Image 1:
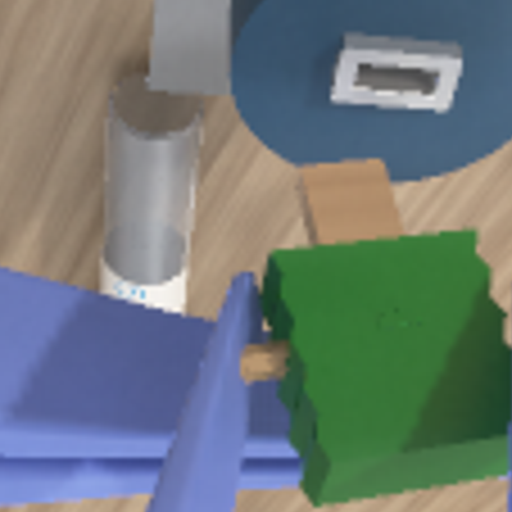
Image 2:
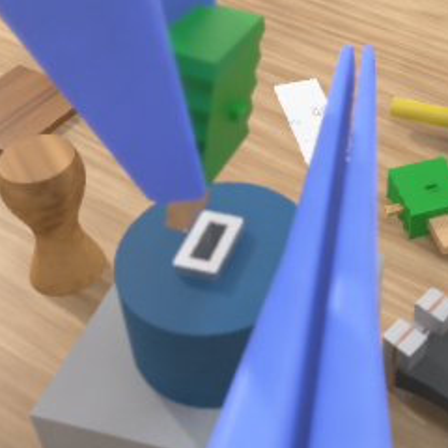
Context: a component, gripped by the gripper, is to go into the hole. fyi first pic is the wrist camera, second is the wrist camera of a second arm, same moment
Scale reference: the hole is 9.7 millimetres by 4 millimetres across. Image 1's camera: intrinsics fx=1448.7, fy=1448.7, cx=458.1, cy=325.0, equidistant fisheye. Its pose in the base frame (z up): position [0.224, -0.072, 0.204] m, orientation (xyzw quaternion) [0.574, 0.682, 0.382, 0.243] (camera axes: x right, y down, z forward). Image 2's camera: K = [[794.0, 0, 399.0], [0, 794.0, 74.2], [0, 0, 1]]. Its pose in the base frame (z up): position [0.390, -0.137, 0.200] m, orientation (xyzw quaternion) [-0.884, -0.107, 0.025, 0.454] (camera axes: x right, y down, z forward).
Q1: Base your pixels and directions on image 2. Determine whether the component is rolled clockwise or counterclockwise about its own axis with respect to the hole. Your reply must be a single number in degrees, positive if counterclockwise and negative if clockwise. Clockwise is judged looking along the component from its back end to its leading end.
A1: 0

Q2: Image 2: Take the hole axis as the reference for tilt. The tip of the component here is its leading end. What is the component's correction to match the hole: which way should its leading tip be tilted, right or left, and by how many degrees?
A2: Right, 12 degrees

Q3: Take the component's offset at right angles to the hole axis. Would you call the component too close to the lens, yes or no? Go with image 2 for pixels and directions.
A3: Yes

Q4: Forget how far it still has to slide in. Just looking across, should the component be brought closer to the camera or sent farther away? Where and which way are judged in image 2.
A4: farther away

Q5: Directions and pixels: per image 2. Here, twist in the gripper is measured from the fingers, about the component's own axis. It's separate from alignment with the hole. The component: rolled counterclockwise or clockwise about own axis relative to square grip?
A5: Clockwise

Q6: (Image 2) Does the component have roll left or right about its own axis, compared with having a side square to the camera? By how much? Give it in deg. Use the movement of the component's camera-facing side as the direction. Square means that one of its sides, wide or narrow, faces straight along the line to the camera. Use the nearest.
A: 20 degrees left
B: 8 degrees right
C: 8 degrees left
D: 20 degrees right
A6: A

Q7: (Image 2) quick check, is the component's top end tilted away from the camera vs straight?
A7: yes

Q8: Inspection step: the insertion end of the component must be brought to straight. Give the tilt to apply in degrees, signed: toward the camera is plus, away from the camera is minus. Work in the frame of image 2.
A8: -7°
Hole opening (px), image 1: [396, 80]
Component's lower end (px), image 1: [338, 171]
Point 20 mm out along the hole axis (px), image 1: [411, 207]
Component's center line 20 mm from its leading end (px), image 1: [382, 328]
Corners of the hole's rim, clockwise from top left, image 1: [359, 64], [440, 71], [433, 95], [353, 89]
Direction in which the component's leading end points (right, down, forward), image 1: [-0.27, -0.86, 0.43]
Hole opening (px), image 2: [209, 240]
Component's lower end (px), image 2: [187, 214]
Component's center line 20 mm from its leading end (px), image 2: [198, 117]
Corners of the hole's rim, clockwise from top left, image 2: [209, 220], [228, 224], [209, 261], [189, 257]
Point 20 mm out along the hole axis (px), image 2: [199, 164]
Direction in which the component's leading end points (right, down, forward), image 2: [-0.21, 0.88, 0.43]
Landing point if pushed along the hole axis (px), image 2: [195, 271]
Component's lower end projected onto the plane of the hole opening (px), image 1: [331, 77]

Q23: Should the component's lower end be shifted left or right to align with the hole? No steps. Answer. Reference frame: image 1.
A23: Right

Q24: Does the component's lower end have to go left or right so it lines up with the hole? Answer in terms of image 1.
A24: Right

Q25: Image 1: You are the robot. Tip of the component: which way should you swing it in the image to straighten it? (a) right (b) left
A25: a

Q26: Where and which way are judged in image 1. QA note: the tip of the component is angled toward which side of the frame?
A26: Left
